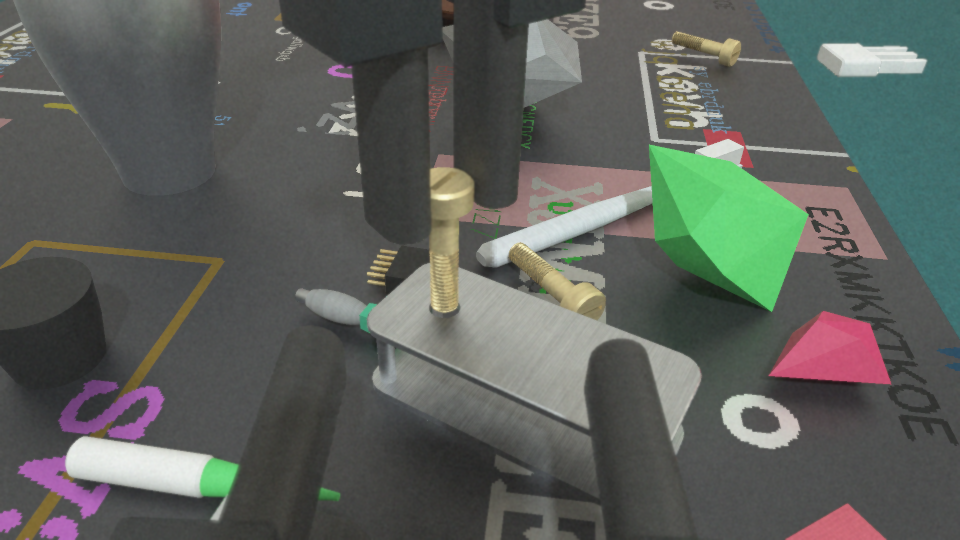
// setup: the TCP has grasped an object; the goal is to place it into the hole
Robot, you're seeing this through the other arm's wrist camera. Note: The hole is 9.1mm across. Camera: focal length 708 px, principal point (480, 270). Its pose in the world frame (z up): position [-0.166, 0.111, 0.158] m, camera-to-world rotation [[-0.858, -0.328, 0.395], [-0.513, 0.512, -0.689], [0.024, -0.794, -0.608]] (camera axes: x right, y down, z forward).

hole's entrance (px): (444, 307)
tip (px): (444, 304)
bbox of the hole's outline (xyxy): [428, 297, 460, 317]
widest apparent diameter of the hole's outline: 32 px
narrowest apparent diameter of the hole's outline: 20 px
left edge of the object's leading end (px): (431, 304)
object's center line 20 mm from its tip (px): (444, 246)
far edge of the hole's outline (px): (444, 297)
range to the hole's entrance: 20.3 cm
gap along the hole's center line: 1 mm
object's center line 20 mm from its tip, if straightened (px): (444, 246)
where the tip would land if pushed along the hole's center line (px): (444, 307)

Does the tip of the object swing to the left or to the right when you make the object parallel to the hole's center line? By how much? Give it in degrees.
0 degrees

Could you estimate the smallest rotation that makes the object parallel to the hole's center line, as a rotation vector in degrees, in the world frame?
[0, 0, 0]

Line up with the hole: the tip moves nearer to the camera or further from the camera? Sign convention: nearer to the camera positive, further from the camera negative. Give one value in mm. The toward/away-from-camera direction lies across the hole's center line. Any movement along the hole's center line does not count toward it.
0

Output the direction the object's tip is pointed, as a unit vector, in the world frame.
[0.00, 0.00, -1.00]

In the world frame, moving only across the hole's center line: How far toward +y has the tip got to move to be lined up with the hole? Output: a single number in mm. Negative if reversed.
0
